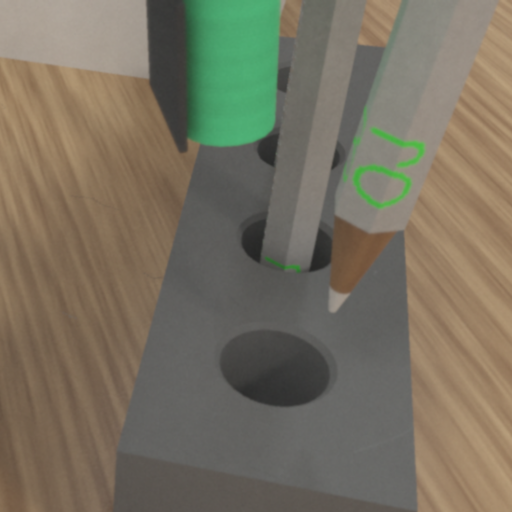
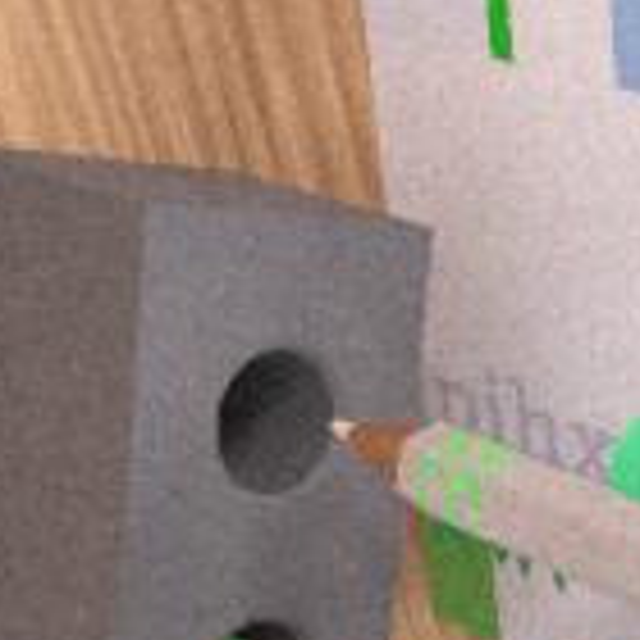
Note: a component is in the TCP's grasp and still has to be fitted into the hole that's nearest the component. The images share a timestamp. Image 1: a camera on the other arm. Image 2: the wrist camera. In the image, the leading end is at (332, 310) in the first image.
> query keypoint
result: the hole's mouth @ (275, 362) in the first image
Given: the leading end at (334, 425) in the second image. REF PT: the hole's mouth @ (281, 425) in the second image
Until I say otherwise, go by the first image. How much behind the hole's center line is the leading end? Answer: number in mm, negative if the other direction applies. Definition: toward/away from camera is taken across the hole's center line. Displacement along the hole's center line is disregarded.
-3
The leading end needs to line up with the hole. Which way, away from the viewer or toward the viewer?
Away
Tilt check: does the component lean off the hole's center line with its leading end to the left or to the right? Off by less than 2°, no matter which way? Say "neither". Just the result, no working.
Left
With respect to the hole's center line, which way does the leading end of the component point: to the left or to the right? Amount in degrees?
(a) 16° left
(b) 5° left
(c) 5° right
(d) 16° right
b
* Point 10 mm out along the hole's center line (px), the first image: (286, 306)
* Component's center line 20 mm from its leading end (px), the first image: (383, 174)
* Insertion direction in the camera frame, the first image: [0.00, 0.78, 0.62]
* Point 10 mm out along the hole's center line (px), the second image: (349, 449)
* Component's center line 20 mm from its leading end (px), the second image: (466, 481)
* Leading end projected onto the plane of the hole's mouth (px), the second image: (242, 392)
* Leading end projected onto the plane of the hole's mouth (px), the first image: (313, 386)
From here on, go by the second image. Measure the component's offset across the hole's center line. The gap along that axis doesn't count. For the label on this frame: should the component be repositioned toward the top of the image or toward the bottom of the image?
Bottom
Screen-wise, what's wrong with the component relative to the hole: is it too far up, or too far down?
It's too far up on the screen.
